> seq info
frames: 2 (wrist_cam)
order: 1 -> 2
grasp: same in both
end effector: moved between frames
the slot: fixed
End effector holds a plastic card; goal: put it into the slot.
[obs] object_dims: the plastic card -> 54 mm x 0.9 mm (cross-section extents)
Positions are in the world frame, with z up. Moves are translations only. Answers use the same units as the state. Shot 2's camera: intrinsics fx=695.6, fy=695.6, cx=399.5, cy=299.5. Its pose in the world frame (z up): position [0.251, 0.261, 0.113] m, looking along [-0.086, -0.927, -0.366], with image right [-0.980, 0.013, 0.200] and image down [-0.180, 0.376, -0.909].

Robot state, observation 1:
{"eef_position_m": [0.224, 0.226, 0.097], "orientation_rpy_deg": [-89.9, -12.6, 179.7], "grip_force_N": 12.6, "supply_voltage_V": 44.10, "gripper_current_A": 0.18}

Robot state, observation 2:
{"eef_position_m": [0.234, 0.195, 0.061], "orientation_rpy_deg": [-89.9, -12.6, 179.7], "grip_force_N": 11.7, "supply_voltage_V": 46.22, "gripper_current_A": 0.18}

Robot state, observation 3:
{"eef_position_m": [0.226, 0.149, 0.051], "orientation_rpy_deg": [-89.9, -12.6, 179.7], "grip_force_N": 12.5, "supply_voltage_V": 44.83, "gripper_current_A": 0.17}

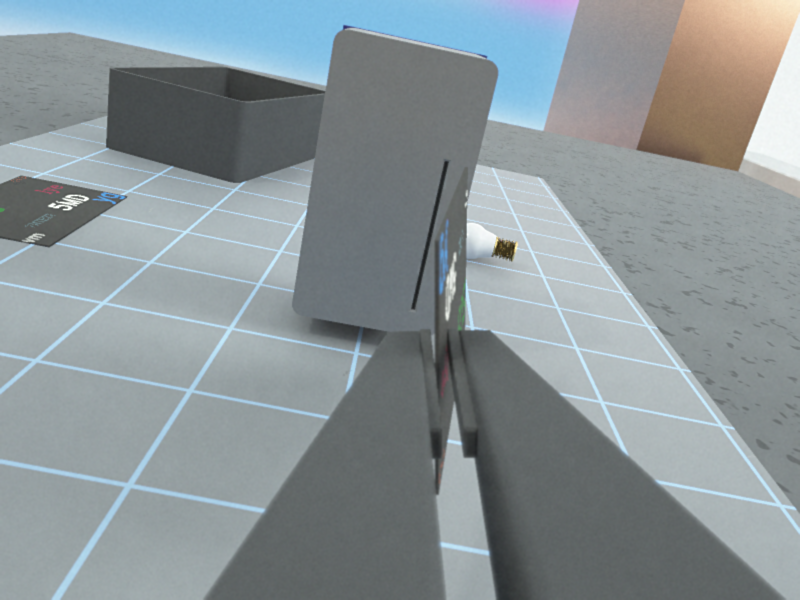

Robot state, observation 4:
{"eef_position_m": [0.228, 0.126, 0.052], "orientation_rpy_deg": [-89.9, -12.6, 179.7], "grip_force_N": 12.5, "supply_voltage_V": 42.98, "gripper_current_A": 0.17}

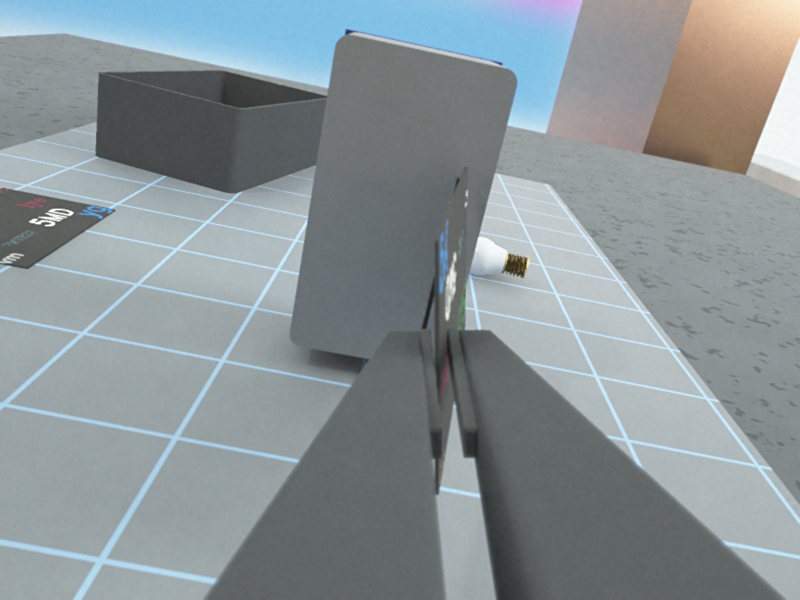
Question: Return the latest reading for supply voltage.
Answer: 42.98 V
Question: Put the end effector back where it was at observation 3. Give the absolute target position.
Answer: [0.226, 0.149, 0.051]
